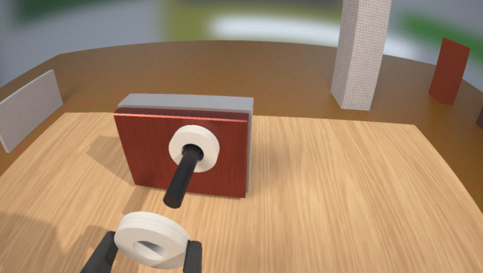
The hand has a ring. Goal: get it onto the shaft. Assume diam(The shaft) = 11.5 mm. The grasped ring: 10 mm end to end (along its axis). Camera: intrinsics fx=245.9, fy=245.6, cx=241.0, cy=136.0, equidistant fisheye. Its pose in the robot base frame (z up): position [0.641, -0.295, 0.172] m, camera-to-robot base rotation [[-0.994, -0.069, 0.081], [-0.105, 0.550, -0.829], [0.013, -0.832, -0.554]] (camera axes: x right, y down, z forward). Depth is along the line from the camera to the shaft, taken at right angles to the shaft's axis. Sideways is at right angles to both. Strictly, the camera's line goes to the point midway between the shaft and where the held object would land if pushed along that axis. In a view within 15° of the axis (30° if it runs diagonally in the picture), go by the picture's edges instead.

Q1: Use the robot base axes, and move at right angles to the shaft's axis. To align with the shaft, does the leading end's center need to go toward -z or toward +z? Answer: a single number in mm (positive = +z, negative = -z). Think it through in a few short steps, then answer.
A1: Move to the right ≈ 2.0 mm, along [-0.91, 0.00, -0.42]
Move away from the viewer ≈ 5.4 mm, along [0.42, 0.00, -0.91]
z: 2.0 × -0.42 + 5.4 × -0.91 = -5.8 mm
=> -5.8
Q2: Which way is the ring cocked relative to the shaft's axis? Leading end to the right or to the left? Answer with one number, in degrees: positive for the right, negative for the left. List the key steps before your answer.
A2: Leading end at x=154, y=235
10 mm back along its center line: x=150, y=251
If it were straight, that would be at x=148, y=251
The difference has a component of 1.5 px to the right
At about 2.06 px/mm, that's 1.5 / 2.06 = 0.7 mm
Its tail end leans asin(0.7 / 10) = 4° that way, so its leading end points to the left
=> -4
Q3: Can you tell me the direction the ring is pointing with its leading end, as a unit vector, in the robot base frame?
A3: [0.10, -0.99, -0.04]
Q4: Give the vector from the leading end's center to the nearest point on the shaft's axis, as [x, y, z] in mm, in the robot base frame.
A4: [0.5, 0.0, -5.8]
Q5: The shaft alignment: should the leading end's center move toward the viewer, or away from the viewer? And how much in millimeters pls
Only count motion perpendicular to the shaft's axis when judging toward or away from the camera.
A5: 5.4 mm away
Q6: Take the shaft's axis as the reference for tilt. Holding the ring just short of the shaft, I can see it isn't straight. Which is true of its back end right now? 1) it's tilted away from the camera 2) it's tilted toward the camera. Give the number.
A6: 2
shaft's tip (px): x=171, y=202
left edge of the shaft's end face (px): x=163, y=198
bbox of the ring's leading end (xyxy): [120, 211, 190, 254]
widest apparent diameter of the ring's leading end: 73 px
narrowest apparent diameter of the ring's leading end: 38 px
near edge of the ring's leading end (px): x=162, y=215
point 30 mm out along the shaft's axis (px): x=155, y=243
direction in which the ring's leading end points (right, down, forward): [0.01, -0.52, 0.85]
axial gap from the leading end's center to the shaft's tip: 28.2 mm
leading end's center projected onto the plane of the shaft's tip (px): x=170, y=196
